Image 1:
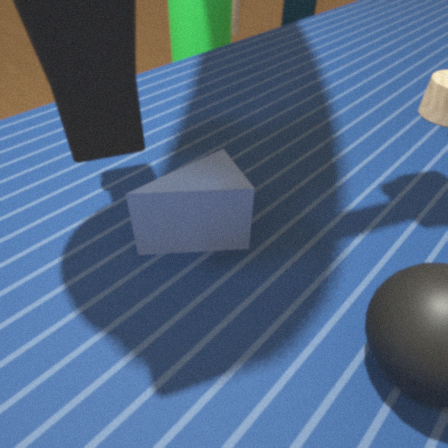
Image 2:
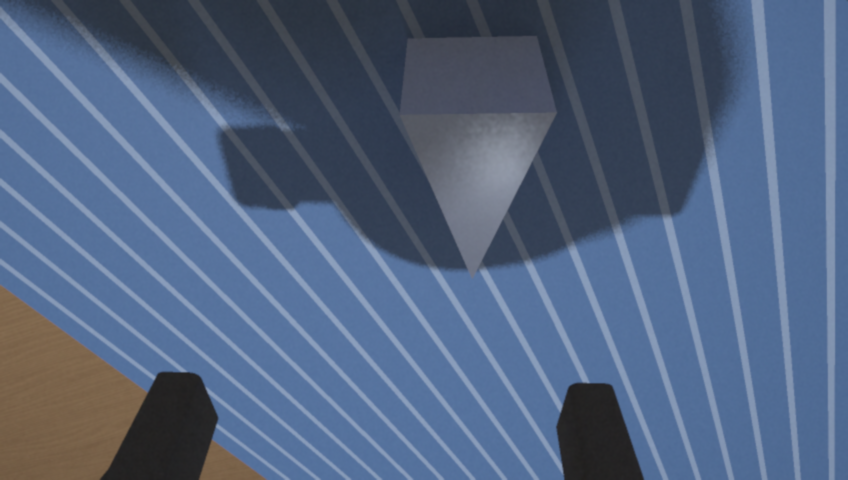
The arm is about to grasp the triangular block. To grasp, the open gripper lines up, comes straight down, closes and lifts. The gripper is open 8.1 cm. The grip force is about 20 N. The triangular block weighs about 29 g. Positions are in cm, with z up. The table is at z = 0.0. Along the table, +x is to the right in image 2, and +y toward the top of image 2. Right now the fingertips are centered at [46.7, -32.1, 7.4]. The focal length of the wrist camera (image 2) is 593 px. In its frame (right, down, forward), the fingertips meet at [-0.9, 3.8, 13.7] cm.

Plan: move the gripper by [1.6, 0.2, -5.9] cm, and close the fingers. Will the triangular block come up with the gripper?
Yes.

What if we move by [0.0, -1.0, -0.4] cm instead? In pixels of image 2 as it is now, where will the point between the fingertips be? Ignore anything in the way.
[388, 409]

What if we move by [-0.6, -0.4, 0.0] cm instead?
[358, 412]
